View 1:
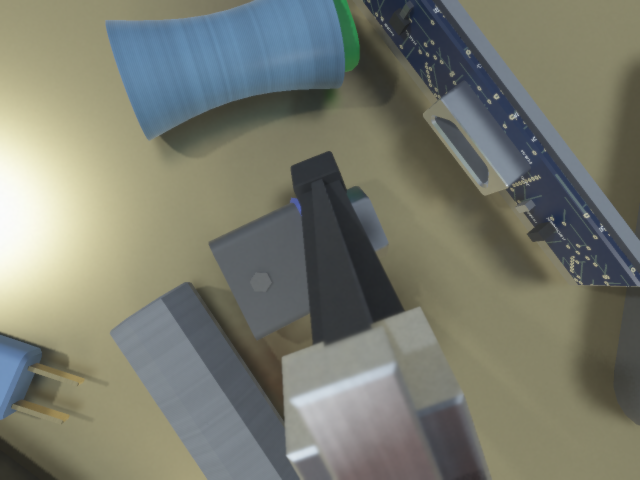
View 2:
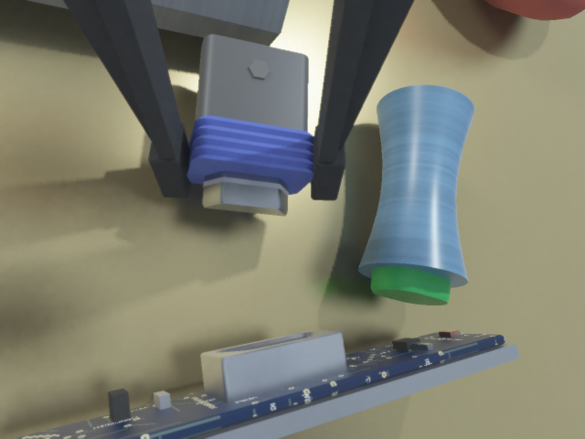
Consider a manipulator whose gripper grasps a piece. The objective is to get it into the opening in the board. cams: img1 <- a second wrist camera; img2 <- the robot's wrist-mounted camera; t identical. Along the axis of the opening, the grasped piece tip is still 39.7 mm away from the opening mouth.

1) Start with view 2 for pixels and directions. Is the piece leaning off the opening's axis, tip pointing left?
yes

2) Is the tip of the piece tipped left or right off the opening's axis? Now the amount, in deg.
left, 10 degrees

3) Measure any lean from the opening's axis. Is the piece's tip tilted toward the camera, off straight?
Yes.

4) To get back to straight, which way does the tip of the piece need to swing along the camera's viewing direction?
Away from the camera

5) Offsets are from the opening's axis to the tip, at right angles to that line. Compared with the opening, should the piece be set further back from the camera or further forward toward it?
Further forward

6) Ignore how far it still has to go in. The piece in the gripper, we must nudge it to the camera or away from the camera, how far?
To the camera, 2 mm.

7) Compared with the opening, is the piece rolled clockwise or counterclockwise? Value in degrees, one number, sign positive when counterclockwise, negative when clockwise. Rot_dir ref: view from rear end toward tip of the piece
-11
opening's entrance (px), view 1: (462, 149)
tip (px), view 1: (376, 220)
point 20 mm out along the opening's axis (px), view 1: (420, 183)
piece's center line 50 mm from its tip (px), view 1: (243, 285)
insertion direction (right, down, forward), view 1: [0.78, -0.61, 0.16]
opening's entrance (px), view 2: (272, 342)
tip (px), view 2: (248, 209)
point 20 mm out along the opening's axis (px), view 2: (262, 272)
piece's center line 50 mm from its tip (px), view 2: (255, 65)
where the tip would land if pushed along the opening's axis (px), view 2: (265, 342)
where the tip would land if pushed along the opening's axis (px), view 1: (460, 153)
